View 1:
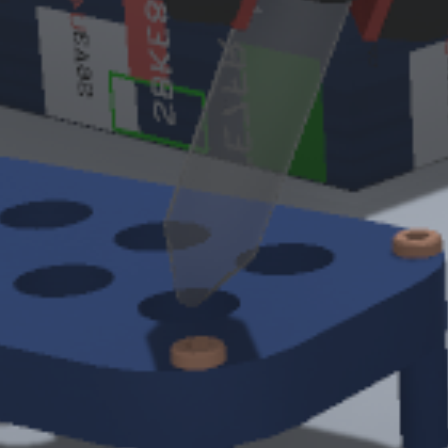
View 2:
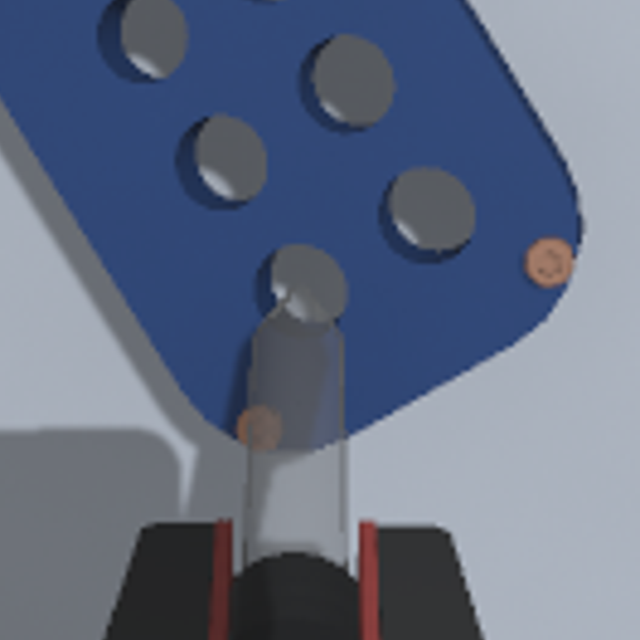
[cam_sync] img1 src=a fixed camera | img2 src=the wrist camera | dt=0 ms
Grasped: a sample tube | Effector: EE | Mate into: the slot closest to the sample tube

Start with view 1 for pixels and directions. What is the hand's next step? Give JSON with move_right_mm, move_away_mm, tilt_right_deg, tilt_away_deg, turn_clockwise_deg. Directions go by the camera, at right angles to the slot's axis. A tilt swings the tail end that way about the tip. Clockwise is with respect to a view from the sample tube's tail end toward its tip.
{"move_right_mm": 0.0, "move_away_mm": 0.1, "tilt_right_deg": -18, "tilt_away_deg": 23, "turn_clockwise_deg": 0}
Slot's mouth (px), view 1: (188, 305)
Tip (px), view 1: (188, 298)
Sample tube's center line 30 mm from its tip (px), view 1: (278, 49)
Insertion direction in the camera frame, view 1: [0.03, 0.92, 0.40]
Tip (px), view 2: (298, 293)
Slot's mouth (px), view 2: (300, 291)
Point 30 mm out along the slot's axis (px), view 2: (223, 366)
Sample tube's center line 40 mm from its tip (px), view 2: (294, 599)
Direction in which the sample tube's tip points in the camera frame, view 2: [0.02, -0.64, 0.76]
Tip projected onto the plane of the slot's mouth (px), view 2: (299, 292)
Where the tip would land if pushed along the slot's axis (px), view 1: (188, 305)
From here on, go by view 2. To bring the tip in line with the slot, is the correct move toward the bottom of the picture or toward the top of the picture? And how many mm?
0 mm
